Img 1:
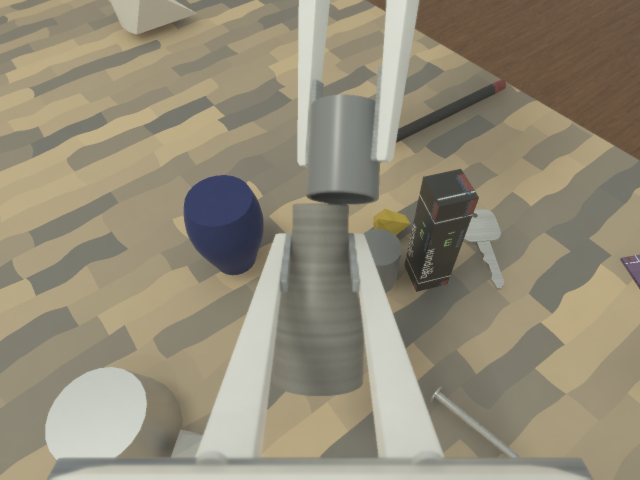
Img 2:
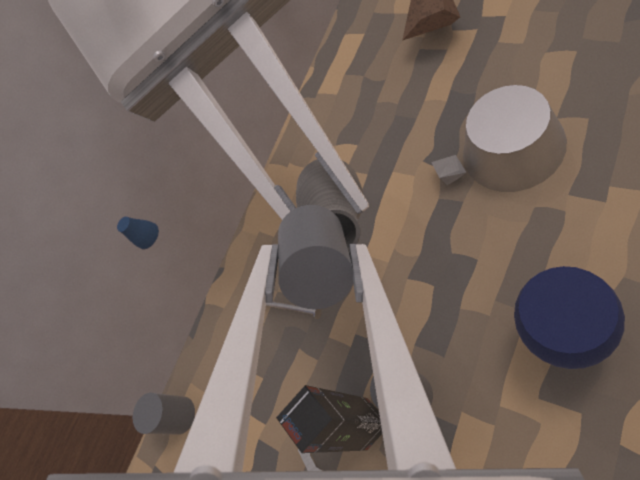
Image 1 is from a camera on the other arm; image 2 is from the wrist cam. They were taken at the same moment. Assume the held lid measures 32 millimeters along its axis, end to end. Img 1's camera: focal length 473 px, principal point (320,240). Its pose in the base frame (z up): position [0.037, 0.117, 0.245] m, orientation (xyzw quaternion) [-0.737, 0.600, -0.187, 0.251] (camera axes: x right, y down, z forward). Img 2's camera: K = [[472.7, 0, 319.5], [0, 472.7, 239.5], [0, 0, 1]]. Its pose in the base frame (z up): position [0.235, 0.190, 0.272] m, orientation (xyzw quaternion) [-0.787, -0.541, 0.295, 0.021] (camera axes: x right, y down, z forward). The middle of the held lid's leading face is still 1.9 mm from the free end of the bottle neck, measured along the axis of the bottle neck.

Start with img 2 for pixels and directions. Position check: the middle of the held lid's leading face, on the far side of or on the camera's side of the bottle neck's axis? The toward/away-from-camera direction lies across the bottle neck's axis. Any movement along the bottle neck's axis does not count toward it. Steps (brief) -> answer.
Img 2: leading end at (310,233), bottle neck at (335,233)
Img 1: leading end at (342,198), bottle neck at (320,204)
Let g be the gap along the axis, d the offset away from img 2's camera, and s the offset to the right in img 2
s ≈ -9.7 mm
In img 2 it looks -1.3 mm out along the axis: 0.37 g + 0.93 d + 0.07 s = -1.3
In img 1 it looks 2.2 mm out along the axis: 1.0 g - 0.04 d - 0.02 s = 2.2
Solving: g = 1.9 mm, d = -1.4 mm
So: camera's side
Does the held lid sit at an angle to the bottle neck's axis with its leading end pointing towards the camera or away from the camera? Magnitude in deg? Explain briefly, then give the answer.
Leading end at (310,233)
30 mm back along its center line: (315,275)
If it were straight, that would be at (311,267)
The difference has a component of 9.6 px away from the camera
At about 2.72 px/mm, that's 9.6 / 2.72 = 3.5 mm
Its back end leans asin(3.5 / 30) = 7° that way, so its leading end points towards the camera
So: towards, 7 deg
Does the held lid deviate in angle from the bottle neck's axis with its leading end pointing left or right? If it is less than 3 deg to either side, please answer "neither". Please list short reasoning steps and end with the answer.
Leading end at (310,233)
30 mm back along its center line: (315,275)
If it were straight, that would be at (311,267)
The difference has a component of 3.6 px right
At about 3.02 px/mm, that's 3.6 / 3.02 = 1.2 mm
Its back end leans asin(1.2 / 30) = 2° that way, so its leading end points left
So: neither
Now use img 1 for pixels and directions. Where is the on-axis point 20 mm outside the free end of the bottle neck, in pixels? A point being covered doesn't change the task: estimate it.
(321,148)
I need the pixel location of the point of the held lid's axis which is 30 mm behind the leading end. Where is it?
(345,113)
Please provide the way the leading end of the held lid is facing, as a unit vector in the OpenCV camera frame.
[-0.05, 0.99, -0.09]
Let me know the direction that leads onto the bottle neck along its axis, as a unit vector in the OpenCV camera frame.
[-0.02, 1.00, 0.03]
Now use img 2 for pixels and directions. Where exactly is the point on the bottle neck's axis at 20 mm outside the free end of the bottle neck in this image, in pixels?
(338,253)
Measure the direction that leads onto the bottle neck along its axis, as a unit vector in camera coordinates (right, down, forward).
[-0.03, -0.38, 0.93]
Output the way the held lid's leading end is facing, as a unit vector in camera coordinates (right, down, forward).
[-0.08, -0.48, 0.87]
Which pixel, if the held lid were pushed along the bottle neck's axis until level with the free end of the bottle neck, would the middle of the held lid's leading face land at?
(310,231)
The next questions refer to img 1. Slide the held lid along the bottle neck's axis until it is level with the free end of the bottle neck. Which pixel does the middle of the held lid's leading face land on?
(342,204)
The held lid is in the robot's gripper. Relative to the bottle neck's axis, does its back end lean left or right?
right
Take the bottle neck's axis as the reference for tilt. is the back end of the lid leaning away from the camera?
yes
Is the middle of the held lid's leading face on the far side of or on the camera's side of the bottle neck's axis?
camera's side
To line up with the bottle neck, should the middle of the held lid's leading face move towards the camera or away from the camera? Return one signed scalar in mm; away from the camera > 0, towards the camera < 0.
6.4
